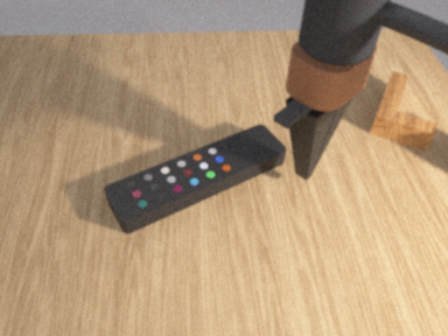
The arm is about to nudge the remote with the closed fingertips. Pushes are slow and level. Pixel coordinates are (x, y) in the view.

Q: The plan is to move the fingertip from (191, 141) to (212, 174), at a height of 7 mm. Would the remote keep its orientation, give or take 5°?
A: No
